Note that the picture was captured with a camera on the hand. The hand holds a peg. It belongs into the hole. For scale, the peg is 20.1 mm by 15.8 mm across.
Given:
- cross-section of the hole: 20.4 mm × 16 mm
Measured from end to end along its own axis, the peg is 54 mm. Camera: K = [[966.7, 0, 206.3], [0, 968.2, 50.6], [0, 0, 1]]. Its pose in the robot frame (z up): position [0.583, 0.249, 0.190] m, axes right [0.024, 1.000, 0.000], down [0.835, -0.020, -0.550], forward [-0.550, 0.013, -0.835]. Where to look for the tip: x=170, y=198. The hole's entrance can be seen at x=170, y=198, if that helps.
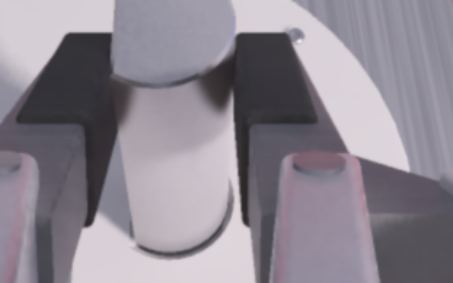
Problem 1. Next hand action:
It's lined up and straight, so push it straight in.

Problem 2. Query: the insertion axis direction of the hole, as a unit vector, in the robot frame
[0.00, 0.00, -1.00]

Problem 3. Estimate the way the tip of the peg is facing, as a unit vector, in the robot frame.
[0.00, 0.00, -1.00]

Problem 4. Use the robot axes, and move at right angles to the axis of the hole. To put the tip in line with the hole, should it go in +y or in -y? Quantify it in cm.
0.00 cm

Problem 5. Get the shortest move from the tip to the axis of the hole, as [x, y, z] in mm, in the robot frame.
[0.1, 0.0, 0.0]

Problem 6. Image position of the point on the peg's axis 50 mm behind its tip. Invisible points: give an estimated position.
x=158, y=36

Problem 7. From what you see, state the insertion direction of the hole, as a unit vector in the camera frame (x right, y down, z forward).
[0.00, 0.55, 0.84]

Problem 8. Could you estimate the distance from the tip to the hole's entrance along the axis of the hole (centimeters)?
0.02 cm

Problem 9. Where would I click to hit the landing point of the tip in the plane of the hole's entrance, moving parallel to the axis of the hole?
x=170, y=198
